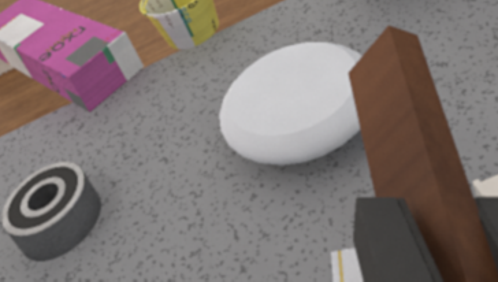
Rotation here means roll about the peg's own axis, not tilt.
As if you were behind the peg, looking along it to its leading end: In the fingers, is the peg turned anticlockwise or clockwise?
Clockwise
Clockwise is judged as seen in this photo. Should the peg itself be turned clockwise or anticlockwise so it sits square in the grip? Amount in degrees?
24° anticlockwise
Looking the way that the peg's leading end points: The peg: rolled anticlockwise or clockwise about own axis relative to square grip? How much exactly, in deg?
24° clockwise
